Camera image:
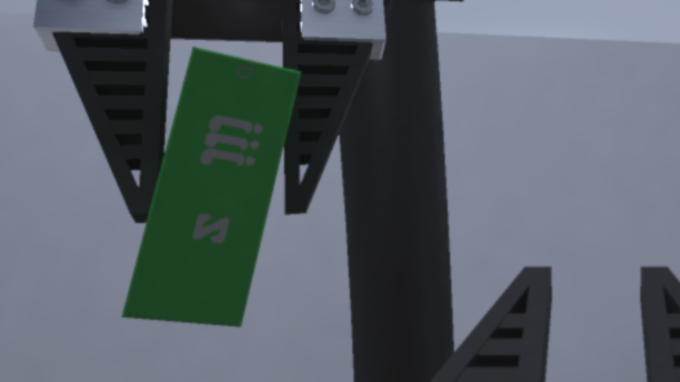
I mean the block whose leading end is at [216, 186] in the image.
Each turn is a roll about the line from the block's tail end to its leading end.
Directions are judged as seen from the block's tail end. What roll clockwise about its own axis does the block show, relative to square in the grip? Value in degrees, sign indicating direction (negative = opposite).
-13
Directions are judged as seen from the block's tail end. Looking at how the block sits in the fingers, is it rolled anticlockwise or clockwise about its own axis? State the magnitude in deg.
Anticlockwise, 13°
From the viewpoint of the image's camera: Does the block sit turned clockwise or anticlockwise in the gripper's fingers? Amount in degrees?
Clockwise, 13°
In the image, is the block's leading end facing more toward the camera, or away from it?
Toward
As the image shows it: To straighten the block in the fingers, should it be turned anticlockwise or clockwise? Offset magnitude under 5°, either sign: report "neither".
Anticlockwise
